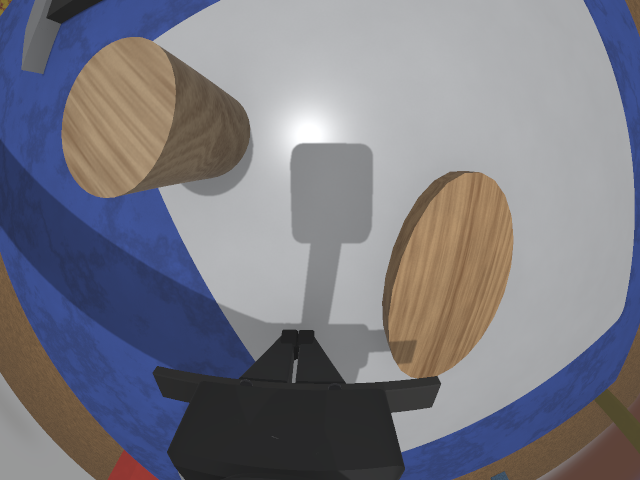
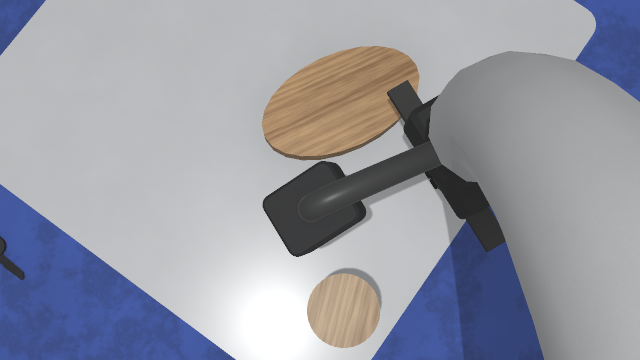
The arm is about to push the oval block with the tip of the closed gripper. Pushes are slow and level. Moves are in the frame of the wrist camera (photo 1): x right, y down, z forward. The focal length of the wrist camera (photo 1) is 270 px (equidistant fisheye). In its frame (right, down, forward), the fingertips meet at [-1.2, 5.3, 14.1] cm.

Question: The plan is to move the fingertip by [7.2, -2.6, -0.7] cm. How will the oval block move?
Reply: It slides along with almost no turn.

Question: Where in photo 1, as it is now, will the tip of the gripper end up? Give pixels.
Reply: [432, 290]

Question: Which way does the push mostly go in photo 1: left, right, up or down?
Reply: right

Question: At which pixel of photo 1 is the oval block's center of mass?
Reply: [449, 285]

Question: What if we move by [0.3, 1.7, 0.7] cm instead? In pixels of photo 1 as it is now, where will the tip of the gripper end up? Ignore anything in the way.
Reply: [305, 359]
